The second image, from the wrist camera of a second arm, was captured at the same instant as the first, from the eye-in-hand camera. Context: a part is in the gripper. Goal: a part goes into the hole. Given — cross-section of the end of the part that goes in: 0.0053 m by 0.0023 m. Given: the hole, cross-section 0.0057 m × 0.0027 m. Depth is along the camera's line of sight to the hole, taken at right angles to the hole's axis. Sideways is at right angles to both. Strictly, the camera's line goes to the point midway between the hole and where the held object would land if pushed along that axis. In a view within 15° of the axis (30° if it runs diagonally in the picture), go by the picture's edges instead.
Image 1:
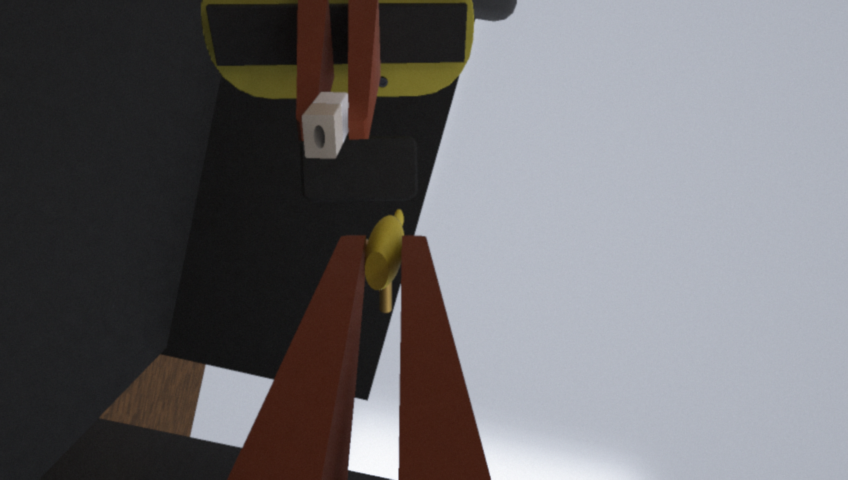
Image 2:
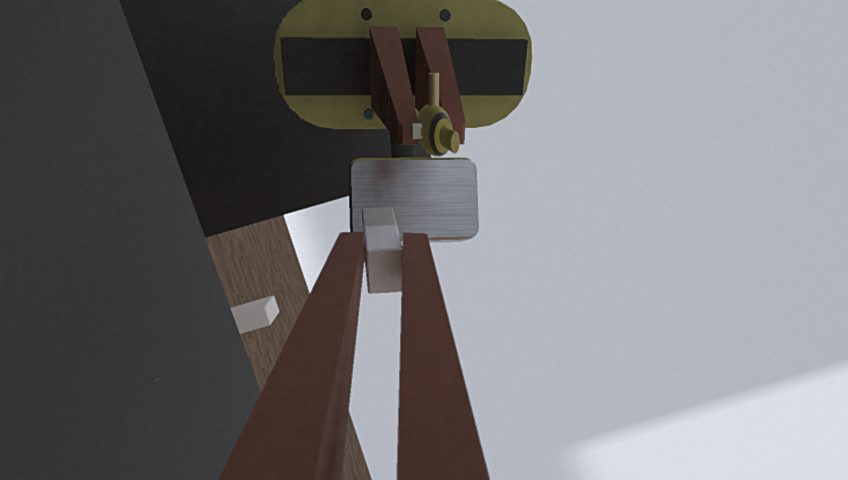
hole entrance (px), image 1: [319, 137]
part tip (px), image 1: [399, 218]
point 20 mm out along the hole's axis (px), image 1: [301, 165]
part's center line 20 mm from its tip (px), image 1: [385, 249]
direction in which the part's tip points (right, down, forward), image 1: [0.11, -0.39, 0.91]
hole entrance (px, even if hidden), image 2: [377, 227]
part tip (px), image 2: [455, 142]
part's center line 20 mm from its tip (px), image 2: [434, 130]
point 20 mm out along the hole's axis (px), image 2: [372, 199]
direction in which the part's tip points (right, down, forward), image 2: [0.23, 0.33, -0.91]
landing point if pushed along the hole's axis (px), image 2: [455, 143]
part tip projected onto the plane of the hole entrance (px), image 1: [399, 218]
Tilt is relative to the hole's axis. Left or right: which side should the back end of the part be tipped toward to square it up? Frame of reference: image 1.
Right
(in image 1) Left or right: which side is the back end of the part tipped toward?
Left
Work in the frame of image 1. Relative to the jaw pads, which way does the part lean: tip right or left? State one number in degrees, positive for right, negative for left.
8
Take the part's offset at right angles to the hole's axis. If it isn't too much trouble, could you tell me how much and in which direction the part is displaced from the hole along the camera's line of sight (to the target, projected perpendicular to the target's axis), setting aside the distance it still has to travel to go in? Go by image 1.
13.7 mm away from the camera
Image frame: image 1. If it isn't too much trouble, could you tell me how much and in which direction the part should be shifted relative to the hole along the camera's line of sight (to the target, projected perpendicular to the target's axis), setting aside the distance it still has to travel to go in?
13.7 mm toward the camera
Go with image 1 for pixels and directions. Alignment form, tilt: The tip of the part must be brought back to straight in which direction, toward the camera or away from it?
The tip must be brought back 3° toward the camera.
